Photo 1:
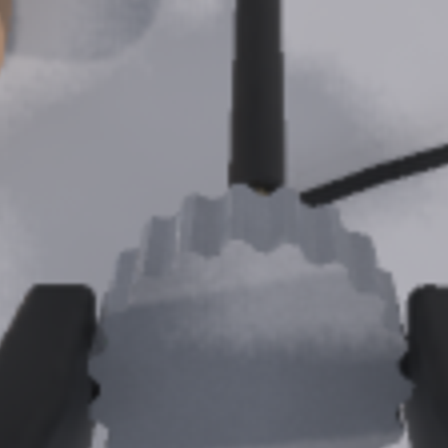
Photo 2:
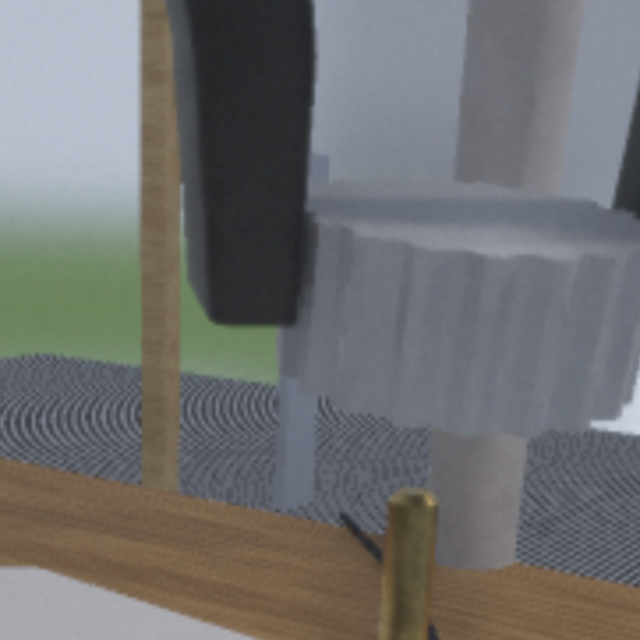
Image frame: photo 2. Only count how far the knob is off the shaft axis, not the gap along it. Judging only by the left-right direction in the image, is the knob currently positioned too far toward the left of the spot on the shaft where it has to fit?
No
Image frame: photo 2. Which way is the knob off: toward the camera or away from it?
Toward the camera, 5.0 mm.
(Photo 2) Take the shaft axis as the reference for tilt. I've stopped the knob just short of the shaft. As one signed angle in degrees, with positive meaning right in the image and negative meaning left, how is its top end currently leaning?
3.4°
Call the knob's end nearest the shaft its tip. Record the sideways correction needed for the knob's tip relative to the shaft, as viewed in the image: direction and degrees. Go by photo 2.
Right, 3.4°
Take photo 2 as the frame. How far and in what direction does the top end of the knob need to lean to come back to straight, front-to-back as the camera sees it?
9.7° away from the camera
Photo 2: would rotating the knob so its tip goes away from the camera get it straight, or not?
no
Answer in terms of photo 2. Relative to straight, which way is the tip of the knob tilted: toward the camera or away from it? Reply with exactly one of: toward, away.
away
